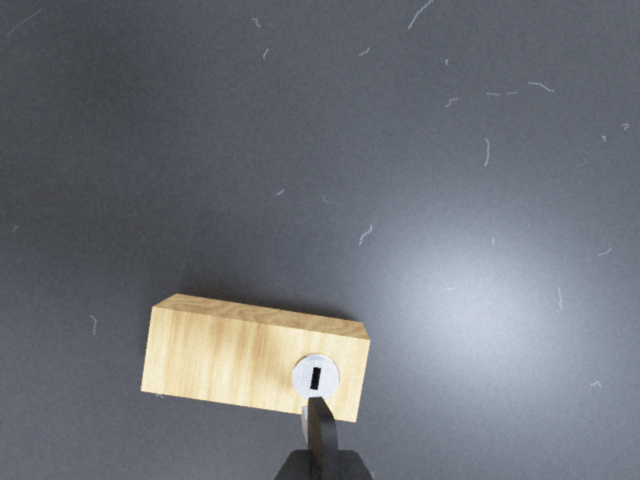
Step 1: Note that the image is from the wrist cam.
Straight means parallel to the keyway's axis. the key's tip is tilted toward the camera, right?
no
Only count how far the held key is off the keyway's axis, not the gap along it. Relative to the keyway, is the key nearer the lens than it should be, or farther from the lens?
Farther
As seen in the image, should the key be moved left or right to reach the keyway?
Right
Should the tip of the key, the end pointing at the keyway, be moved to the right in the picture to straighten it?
Yes
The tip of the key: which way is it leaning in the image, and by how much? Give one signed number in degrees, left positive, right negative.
9.3°
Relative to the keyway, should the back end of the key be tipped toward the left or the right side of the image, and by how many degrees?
Toward the left side, 9.3 degrees
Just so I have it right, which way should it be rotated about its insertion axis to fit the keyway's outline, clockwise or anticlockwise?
Clockwise
